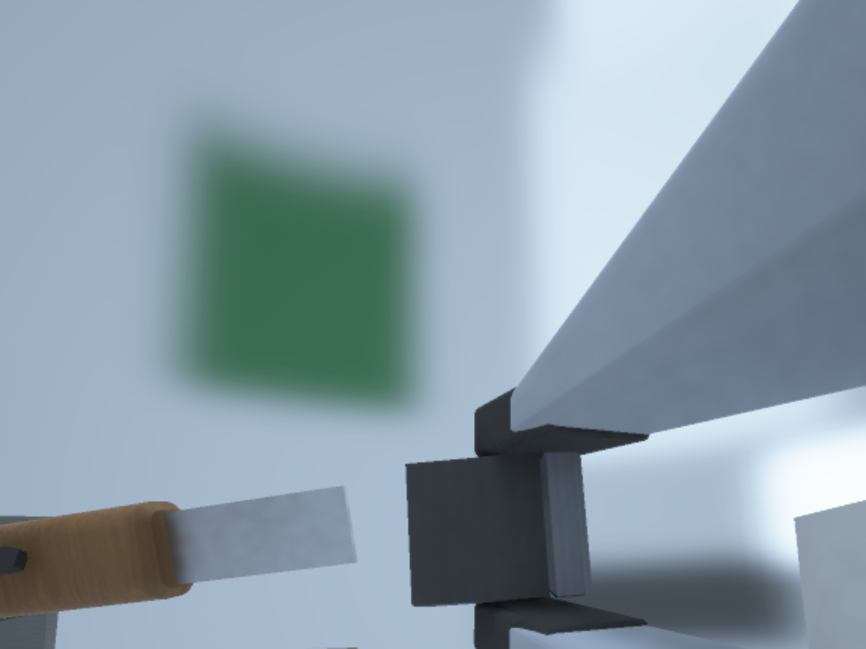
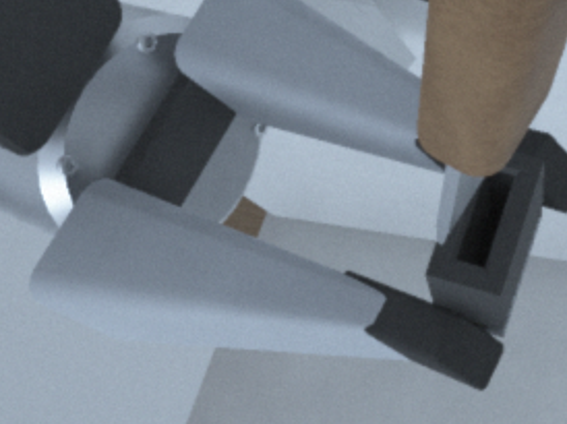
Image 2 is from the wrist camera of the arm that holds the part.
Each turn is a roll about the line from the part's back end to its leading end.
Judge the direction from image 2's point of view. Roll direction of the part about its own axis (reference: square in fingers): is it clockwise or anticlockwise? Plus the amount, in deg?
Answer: Clockwise, 29°

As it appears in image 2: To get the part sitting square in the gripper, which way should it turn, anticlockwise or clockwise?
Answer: Anticlockwise
